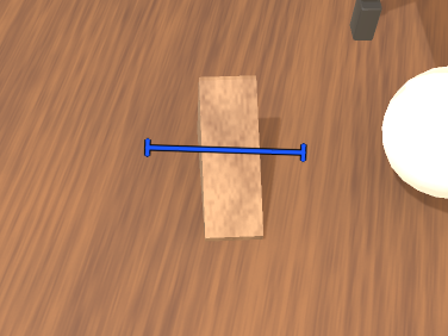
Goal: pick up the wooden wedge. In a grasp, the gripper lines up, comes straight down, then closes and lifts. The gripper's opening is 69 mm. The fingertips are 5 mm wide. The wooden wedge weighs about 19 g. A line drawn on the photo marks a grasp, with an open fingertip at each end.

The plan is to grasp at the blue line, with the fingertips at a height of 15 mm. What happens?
It's held firmly, and lifts cleanly.
